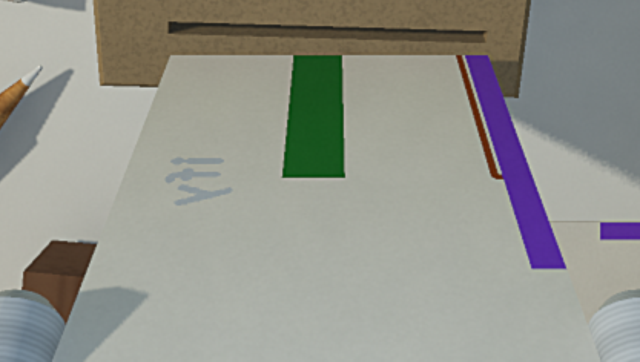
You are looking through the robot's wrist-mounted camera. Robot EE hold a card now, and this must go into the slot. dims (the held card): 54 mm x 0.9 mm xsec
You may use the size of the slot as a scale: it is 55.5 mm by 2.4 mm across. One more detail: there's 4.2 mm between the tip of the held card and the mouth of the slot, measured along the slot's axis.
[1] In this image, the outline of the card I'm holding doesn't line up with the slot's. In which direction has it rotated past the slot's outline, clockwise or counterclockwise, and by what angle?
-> Counterclockwise, 1.9°.
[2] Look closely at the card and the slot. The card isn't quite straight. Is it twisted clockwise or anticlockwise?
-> anticlockwise
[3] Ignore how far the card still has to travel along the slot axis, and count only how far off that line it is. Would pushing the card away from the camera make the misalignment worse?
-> Yes
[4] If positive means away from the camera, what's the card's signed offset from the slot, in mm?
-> +2.7 mm
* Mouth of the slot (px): [327, 32]
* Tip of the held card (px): [329, 57]
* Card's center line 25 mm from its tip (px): [328, 135]
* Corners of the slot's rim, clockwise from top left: [167, 21], [487, 31], [485, 43], [168, 33]
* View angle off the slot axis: 25.0°
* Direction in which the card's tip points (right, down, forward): [0.00, -0.38, 0.92]
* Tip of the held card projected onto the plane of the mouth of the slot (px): [329, 46]
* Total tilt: 0.0°
